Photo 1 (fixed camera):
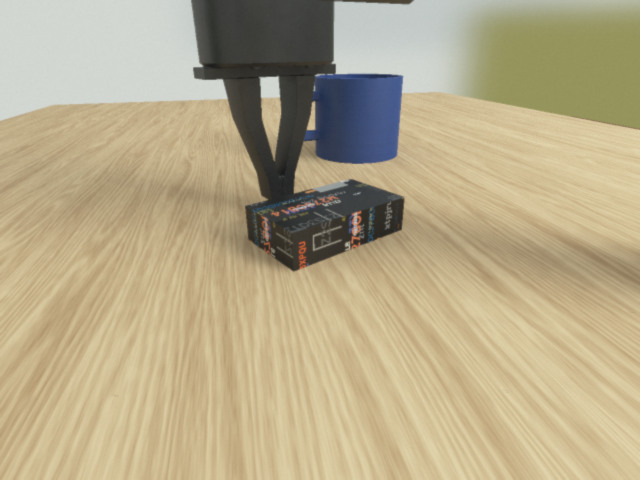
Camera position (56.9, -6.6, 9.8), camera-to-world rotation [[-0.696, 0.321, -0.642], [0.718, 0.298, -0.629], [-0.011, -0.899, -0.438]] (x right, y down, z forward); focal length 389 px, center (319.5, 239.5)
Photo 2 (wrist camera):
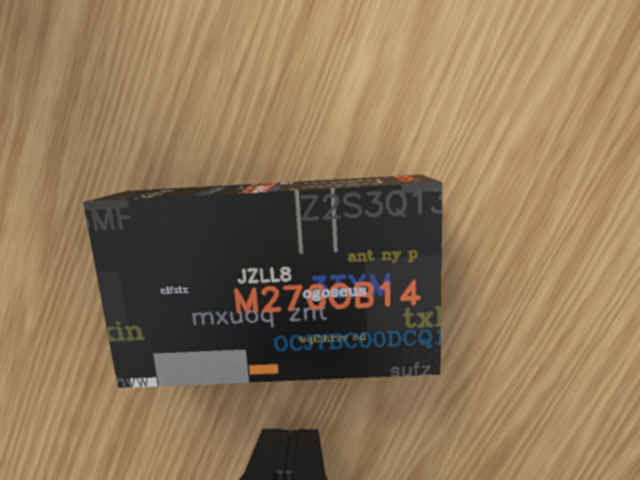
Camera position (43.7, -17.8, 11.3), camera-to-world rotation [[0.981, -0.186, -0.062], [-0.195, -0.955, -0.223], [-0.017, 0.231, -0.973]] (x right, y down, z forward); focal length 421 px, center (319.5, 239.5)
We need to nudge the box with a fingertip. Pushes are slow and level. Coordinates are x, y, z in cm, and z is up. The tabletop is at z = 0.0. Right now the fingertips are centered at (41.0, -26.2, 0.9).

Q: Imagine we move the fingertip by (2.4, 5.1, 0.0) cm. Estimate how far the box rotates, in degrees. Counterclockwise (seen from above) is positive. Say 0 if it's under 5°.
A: 22

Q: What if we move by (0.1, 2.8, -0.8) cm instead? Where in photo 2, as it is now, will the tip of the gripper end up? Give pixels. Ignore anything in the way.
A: (275, 351)

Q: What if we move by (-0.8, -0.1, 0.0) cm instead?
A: (265, 460)
